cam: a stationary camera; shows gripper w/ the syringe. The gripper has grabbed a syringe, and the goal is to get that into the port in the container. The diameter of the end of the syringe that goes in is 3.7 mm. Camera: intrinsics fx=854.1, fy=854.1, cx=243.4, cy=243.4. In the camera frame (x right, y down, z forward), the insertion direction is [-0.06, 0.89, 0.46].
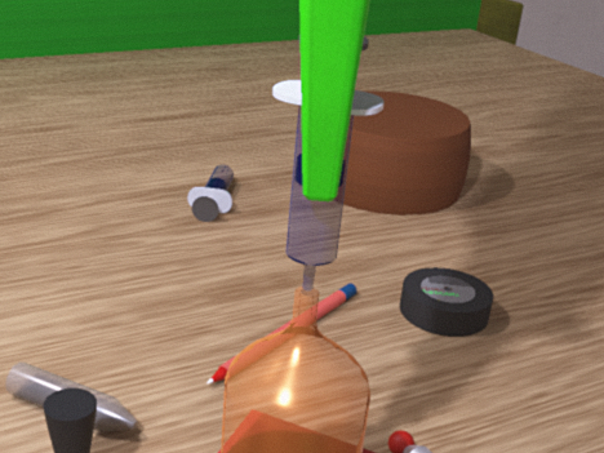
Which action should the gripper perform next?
Move the syringe 4.4 mm further from the camera. Then guide it straight in.
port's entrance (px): [307, 292]
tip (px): [307, 288]
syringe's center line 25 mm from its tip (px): [315, 212]
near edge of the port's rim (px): [306, 295]
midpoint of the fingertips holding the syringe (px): [321, 180]
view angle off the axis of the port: 60°
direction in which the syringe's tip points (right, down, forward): [-0.06, 0.89, 0.46]
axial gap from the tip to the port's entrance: 3.8 mm
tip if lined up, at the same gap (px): [308, 281]
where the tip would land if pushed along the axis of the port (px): [306, 299]
